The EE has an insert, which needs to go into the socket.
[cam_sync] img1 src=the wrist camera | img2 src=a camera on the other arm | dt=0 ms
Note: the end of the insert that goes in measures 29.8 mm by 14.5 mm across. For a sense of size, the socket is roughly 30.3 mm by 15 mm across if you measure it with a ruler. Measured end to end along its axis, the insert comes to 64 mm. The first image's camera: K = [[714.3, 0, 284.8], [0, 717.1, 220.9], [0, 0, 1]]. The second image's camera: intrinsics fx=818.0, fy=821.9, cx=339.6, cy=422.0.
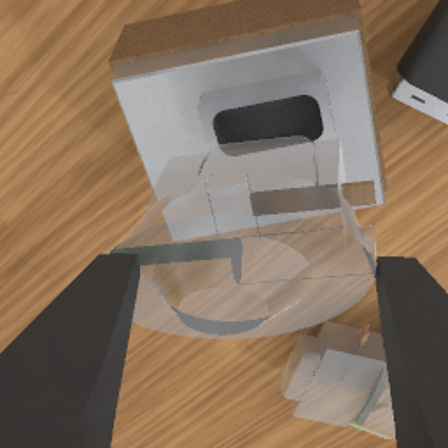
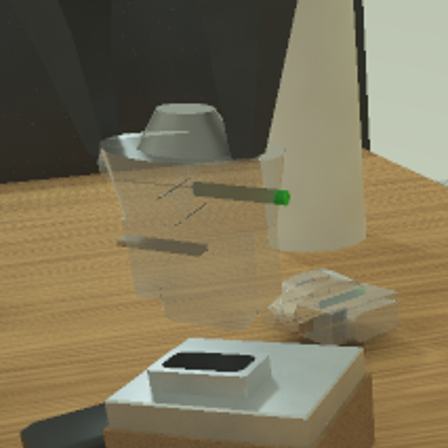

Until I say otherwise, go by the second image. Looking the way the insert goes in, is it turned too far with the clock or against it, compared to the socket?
With it
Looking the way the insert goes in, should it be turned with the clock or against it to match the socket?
Against it
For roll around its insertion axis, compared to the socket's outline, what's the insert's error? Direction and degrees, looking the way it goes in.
Clockwise 2°
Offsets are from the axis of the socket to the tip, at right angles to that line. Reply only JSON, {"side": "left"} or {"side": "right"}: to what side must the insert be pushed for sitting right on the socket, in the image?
{"side": "left"}
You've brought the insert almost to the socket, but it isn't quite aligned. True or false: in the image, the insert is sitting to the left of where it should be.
False
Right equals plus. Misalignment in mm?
3 mm
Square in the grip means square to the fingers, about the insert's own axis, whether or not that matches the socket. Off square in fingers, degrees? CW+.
-11°
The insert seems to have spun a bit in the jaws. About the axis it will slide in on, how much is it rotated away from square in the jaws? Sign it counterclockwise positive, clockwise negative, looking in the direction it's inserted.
11°
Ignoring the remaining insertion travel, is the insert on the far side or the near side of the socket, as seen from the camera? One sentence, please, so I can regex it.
It is on the far side.
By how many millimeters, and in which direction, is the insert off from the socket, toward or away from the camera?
1 mm away from the camera
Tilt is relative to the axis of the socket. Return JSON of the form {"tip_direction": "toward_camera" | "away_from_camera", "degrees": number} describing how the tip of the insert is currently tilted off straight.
{"tip_direction": "away_from_camera", "degrees": 9}
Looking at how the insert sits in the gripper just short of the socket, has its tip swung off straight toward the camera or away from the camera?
Its tip has swung 9° away from the camera.
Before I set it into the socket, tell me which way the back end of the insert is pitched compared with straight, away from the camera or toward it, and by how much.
Toward the camera by 9°
